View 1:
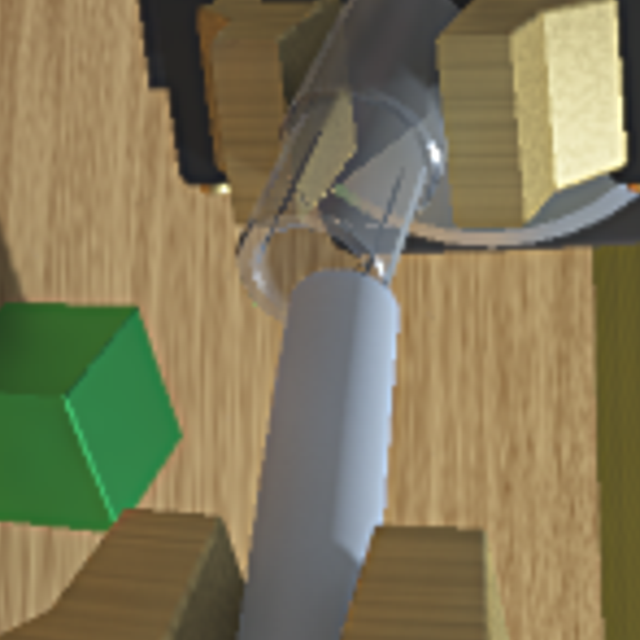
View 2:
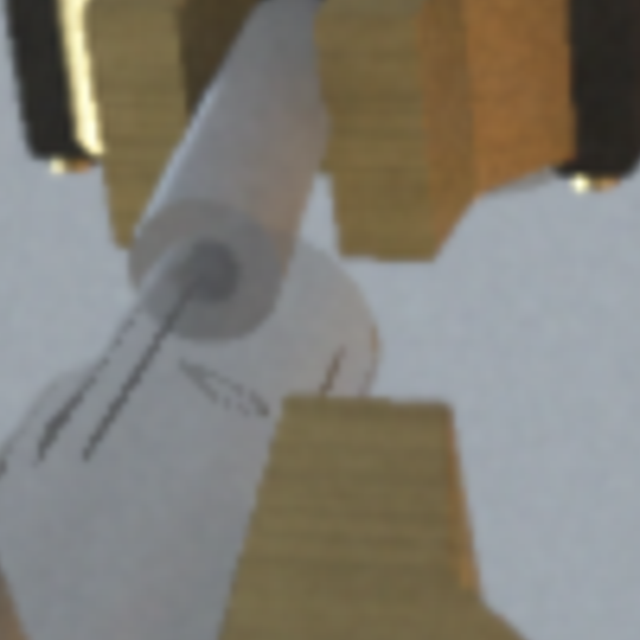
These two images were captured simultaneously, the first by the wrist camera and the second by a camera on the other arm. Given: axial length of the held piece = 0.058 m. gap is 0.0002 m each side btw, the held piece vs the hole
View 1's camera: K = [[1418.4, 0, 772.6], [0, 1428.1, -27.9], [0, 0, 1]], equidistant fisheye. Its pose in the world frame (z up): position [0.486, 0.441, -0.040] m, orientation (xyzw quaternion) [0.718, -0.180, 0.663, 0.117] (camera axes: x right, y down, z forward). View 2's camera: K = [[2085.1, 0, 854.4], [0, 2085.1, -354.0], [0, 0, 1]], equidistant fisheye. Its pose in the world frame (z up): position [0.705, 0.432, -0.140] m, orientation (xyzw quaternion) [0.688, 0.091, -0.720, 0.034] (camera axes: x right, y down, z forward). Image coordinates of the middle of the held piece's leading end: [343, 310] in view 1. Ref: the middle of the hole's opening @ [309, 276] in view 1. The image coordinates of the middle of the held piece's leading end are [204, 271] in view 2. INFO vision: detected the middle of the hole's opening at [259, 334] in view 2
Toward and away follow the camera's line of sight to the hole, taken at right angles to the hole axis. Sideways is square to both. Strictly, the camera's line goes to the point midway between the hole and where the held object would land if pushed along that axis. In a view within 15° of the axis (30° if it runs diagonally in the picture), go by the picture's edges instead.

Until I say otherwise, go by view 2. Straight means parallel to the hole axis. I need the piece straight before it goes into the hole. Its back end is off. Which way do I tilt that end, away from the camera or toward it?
Toward the camera.
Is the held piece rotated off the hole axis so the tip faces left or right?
right
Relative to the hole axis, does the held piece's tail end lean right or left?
left
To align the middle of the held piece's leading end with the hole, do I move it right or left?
right
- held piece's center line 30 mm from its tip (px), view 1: [314, 564]
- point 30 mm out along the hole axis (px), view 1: [224, 493]
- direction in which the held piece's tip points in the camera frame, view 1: [-0.15, -0.49, 0.86]
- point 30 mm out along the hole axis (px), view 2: [355, 158]
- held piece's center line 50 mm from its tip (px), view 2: [288, 68]
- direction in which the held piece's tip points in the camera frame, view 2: [0.15, 0.08, -0.99]
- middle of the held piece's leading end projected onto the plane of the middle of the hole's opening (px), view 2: [177, 315]
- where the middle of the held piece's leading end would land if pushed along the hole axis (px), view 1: [358, 268]
